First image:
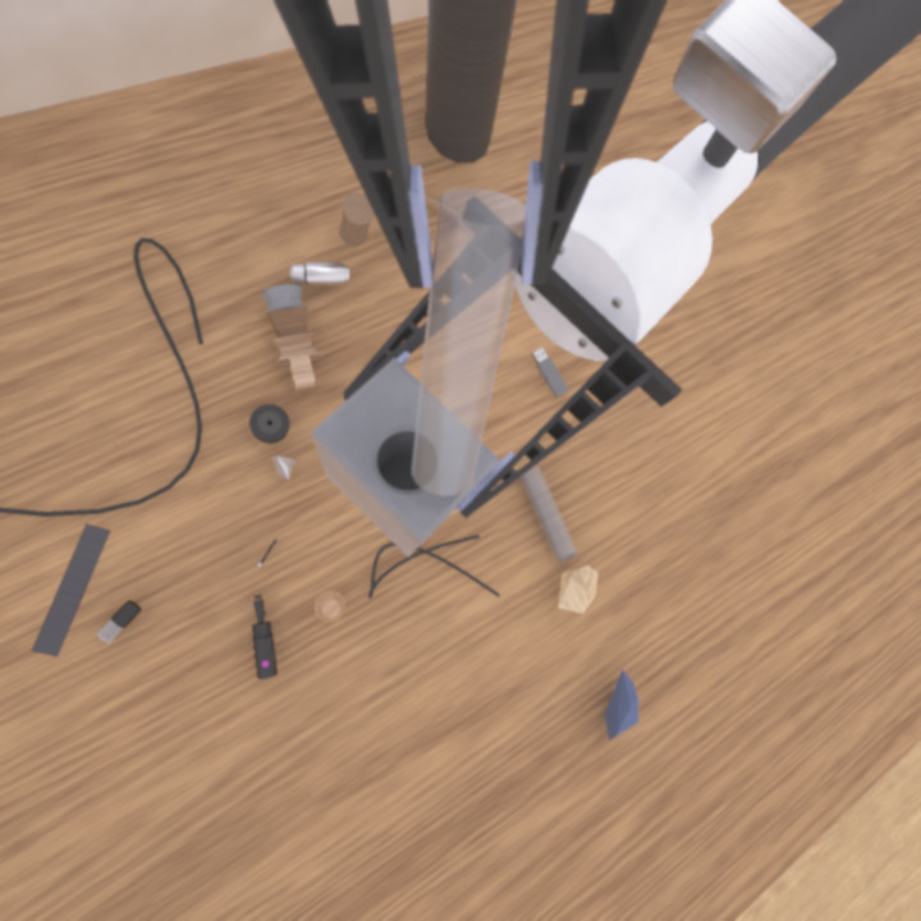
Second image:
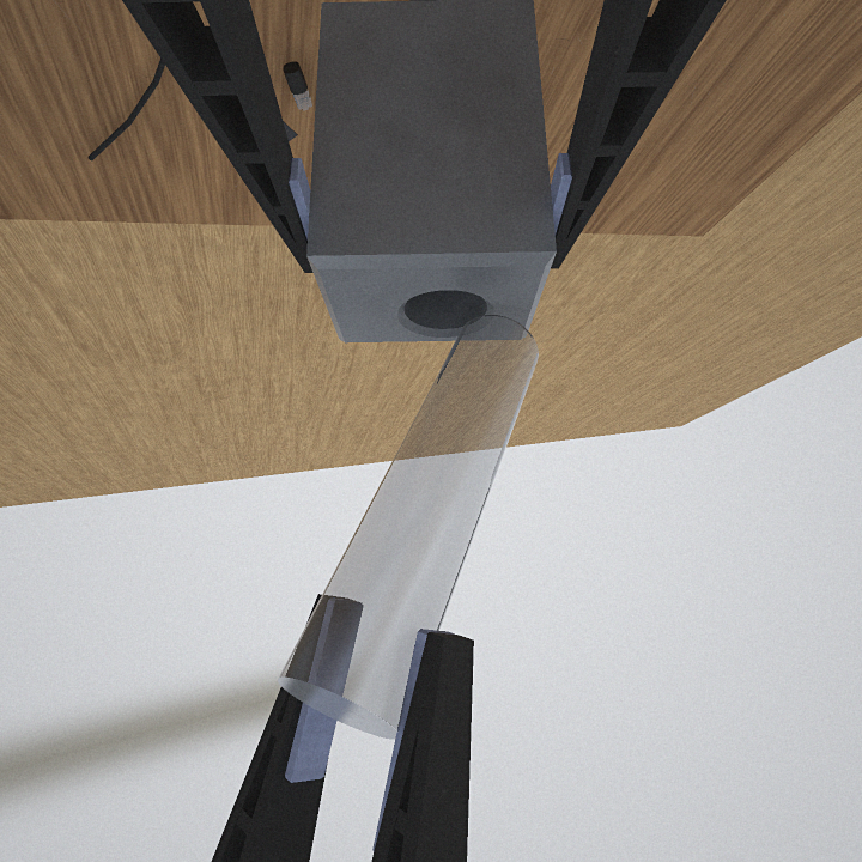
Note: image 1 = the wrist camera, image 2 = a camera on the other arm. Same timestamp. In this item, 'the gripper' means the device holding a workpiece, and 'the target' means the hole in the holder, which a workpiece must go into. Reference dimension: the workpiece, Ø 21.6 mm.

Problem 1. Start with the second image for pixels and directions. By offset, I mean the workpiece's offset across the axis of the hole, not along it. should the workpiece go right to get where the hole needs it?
no
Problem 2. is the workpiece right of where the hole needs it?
yes
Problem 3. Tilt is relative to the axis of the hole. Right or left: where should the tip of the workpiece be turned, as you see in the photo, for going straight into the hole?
left
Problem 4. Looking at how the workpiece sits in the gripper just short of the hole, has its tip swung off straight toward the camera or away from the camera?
Its tip has swung 26° away from the camera.
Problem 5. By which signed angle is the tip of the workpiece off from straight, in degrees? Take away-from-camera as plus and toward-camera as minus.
+26°
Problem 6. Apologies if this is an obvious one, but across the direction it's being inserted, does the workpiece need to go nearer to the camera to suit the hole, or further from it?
further
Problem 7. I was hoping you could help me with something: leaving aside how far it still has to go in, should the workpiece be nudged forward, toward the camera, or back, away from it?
back
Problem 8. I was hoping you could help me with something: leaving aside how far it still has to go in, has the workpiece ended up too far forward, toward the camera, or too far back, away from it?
forward
